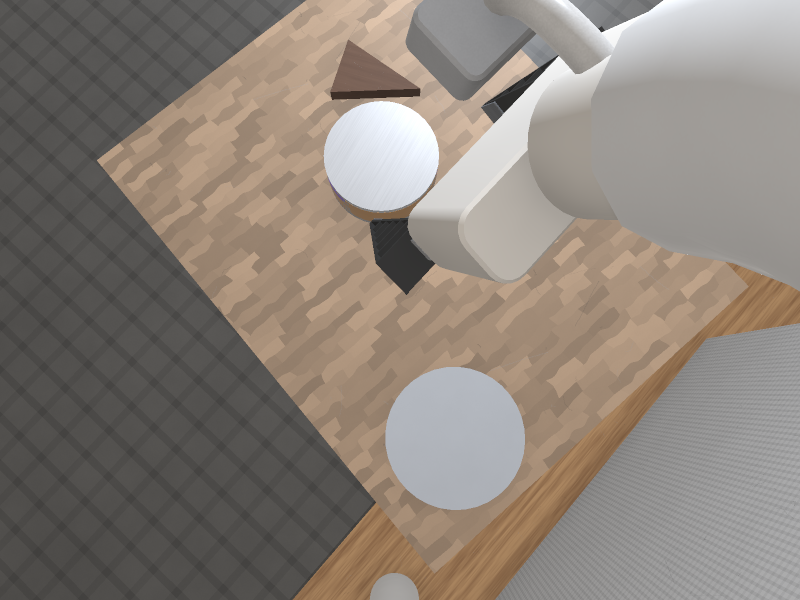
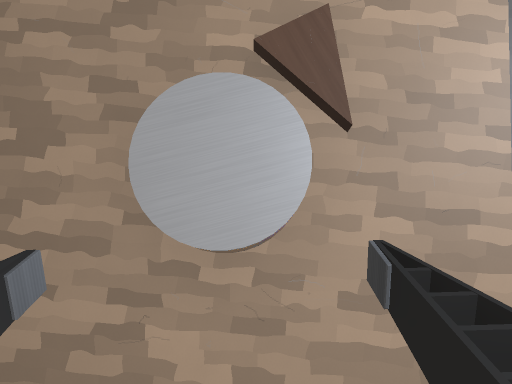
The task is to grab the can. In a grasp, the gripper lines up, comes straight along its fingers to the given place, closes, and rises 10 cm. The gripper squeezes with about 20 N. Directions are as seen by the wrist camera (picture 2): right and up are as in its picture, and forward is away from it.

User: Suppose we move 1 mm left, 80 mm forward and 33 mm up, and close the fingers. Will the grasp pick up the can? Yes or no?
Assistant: Yes

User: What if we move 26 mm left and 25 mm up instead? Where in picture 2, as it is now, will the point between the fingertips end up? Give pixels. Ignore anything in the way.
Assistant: [123, 184]

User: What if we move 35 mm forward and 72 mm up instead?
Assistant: [216, 65]
